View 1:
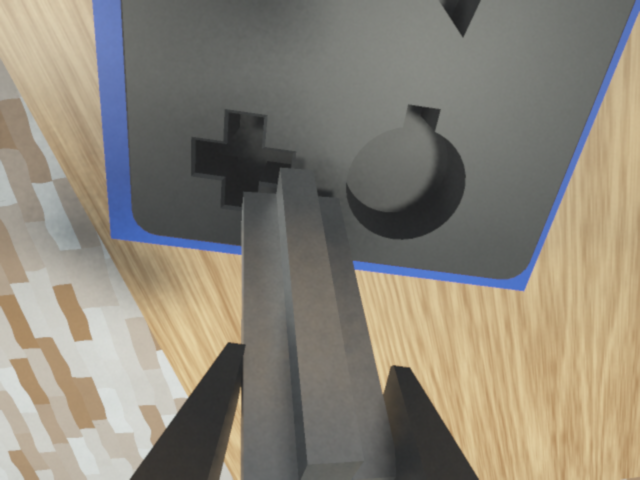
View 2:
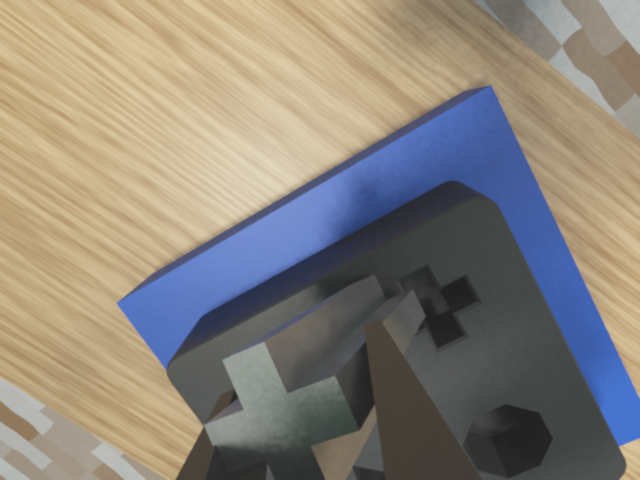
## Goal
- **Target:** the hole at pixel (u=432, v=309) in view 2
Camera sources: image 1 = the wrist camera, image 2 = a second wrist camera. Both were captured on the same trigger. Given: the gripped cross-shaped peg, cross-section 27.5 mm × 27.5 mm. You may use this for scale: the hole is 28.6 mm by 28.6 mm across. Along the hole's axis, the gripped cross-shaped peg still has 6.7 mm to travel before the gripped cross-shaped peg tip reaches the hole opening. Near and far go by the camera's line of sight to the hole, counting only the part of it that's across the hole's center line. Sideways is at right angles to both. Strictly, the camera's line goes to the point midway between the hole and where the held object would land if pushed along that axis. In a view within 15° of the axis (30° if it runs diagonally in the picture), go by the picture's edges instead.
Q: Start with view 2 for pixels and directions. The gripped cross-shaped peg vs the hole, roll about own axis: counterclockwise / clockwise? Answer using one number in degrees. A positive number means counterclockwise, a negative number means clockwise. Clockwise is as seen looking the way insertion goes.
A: -1

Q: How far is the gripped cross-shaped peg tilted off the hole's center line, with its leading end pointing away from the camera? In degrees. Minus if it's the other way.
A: 16

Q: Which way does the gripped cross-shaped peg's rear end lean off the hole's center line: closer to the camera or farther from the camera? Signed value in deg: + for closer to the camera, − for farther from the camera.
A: 16
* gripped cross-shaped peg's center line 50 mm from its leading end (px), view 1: [306, 359]
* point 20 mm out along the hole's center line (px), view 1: [229, 187]
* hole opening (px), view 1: [242, 164]
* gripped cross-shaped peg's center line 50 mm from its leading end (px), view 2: [328, 372]
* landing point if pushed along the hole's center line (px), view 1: [291, 198]

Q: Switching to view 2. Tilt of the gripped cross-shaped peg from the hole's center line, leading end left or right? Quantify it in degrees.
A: right, 13°

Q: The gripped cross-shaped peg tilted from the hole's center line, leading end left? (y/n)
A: no
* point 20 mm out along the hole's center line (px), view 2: [445, 338]
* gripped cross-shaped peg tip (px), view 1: [290, 206]
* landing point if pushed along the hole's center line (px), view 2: [378, 309]
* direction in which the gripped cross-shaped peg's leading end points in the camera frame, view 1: [-0.12, -0.72, 0.69]
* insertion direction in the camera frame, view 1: [0.01, -0.45, 0.89]
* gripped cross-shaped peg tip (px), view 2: [380, 318]

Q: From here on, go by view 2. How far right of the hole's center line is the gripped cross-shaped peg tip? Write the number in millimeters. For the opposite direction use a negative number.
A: -17

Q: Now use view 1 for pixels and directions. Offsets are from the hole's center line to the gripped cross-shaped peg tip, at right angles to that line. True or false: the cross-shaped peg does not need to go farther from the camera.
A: True

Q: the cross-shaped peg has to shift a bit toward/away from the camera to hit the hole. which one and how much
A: toward, 5 mm

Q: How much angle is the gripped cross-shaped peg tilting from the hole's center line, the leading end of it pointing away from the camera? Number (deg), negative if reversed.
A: -15

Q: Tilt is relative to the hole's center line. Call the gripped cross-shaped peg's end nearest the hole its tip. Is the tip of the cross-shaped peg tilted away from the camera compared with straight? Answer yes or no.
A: no
